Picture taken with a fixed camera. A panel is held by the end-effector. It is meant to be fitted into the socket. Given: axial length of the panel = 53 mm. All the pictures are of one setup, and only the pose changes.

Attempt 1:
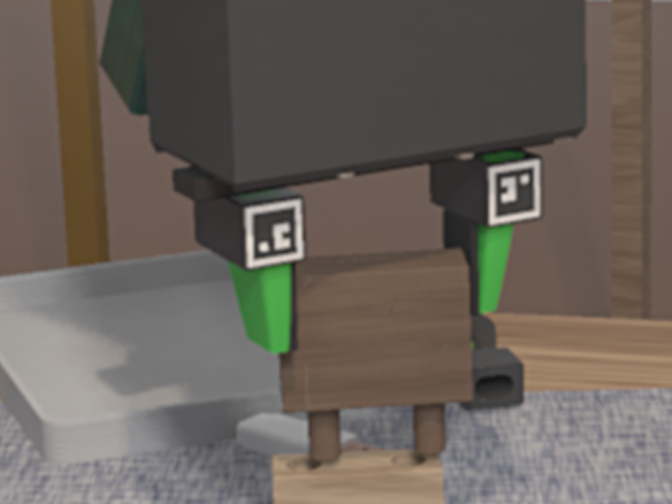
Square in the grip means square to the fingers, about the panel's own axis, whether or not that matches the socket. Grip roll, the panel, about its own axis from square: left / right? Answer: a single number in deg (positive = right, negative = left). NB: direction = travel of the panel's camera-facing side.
-24
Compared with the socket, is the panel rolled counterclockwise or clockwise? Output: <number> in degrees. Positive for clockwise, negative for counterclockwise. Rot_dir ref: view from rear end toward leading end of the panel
-1
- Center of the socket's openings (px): (356,462)
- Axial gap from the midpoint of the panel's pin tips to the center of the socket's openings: 2.5 mm

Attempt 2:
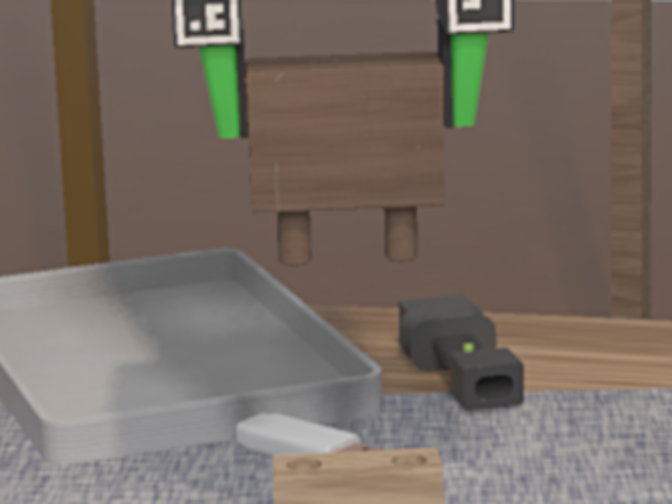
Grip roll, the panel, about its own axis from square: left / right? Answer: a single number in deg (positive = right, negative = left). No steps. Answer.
0
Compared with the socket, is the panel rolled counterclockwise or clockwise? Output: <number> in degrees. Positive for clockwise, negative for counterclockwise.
0
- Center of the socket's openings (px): (356,462)
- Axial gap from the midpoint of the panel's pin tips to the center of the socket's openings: 54.8 mm

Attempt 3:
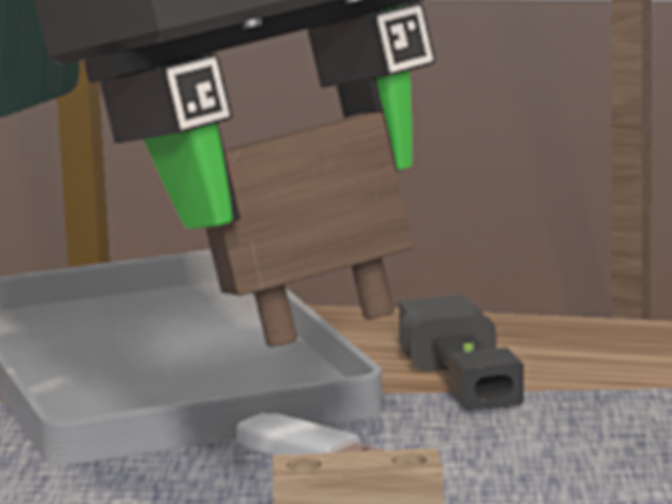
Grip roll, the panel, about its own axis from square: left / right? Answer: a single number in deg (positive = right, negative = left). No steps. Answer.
-20
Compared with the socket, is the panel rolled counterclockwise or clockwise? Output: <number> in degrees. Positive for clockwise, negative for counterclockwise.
-18
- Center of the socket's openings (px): (356,462)
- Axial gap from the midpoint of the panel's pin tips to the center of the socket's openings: 34.6 mm

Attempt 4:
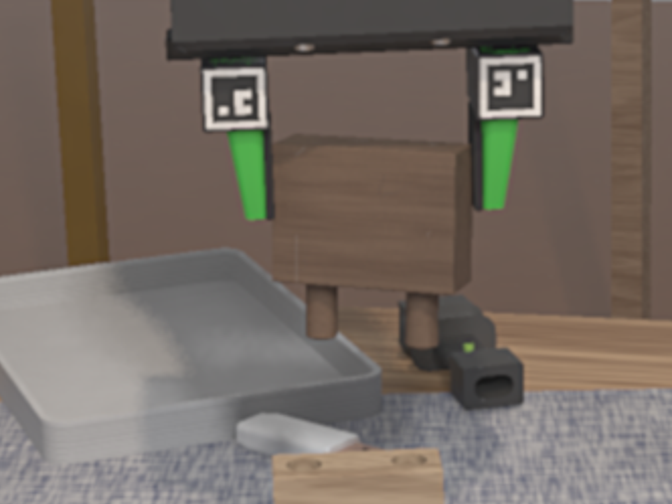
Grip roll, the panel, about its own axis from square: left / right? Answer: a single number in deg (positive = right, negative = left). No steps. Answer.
-21
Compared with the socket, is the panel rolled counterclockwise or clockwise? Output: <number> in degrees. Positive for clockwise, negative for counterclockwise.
+21
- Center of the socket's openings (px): (356,462)
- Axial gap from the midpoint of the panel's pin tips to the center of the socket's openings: 31.8 mm

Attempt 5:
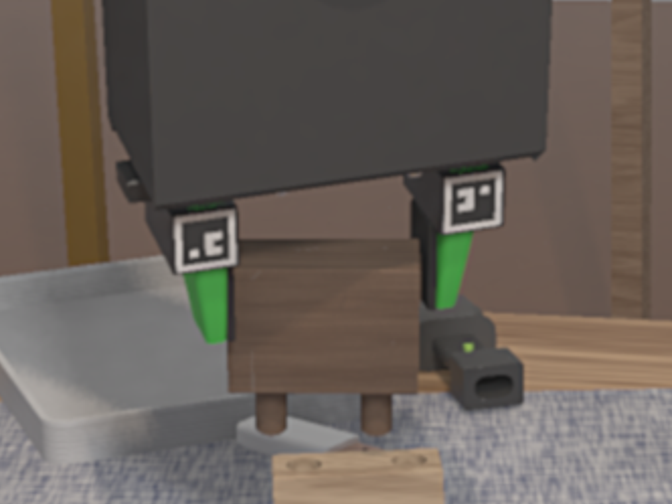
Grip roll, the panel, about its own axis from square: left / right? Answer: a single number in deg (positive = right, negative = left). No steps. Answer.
-18
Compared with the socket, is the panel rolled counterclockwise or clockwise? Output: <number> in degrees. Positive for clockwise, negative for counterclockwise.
+4
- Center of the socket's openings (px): (356,462)
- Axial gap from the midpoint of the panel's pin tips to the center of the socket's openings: 8.3 mm
